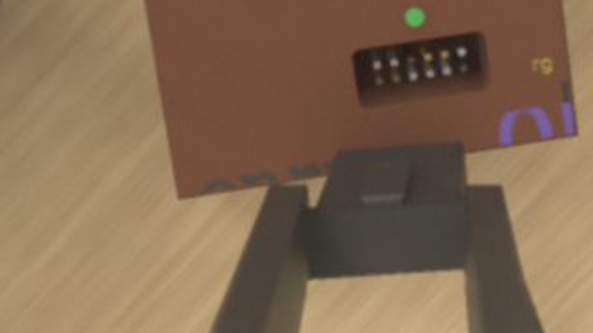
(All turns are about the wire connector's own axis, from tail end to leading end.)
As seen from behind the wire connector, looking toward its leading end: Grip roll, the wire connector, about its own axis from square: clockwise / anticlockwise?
Anticlockwise
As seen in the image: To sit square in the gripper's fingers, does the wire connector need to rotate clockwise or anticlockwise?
Clockwise
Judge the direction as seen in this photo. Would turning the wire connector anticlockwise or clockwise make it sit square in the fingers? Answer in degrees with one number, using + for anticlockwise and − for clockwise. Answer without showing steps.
-5
